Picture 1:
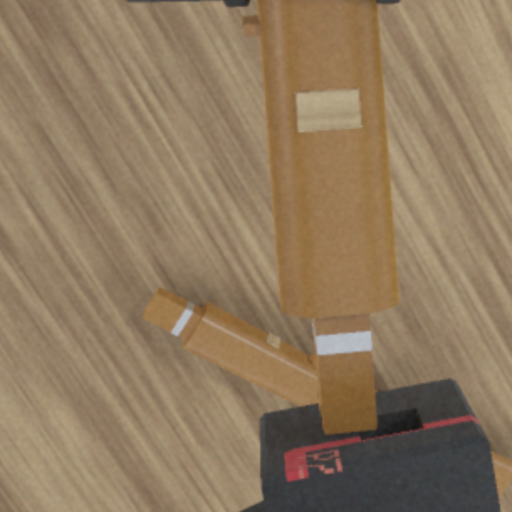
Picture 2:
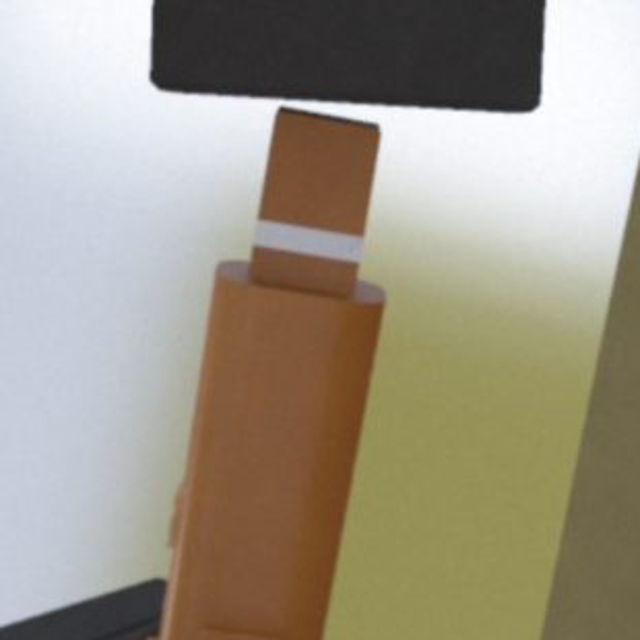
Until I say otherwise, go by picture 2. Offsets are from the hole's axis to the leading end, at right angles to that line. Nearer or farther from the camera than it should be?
nearer
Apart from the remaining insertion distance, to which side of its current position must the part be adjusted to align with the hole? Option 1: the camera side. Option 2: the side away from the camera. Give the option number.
2
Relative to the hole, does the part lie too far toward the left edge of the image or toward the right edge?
It lies too far toward the right edge.
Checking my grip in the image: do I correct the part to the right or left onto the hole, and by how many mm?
Left, 1 mm
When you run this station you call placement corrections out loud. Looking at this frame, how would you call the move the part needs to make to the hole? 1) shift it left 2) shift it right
1
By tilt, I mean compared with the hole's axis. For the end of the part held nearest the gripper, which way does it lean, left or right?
left
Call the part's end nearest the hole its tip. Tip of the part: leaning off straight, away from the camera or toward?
Toward
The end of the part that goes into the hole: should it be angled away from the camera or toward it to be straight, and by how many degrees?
Away from the camera, 5°
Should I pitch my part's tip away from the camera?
Yes.
